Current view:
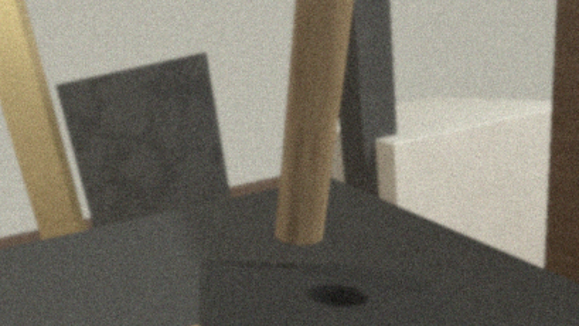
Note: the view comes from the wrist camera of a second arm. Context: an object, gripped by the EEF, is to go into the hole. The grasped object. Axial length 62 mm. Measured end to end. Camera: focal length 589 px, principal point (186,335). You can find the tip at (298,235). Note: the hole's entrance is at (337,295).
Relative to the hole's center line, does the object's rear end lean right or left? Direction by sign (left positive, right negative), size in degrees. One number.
-1

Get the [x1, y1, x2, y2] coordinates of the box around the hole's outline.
[306, 284, 368, 307]

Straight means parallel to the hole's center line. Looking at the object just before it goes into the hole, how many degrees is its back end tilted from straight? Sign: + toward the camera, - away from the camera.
+8°

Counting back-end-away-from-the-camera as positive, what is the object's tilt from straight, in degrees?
-8 degrees

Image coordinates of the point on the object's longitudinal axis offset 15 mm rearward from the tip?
(312,104)

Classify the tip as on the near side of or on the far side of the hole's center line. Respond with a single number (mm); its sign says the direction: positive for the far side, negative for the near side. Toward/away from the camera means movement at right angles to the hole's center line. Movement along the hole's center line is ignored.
9.2

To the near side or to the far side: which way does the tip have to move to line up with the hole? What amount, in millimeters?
9.2 mm to the near side

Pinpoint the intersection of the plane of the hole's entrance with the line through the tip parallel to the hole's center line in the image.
(295,264)

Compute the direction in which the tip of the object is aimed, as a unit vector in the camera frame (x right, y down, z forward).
[0.00, 0.84, 0.55]

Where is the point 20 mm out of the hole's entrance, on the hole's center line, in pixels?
(364,95)

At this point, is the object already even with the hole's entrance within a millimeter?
no
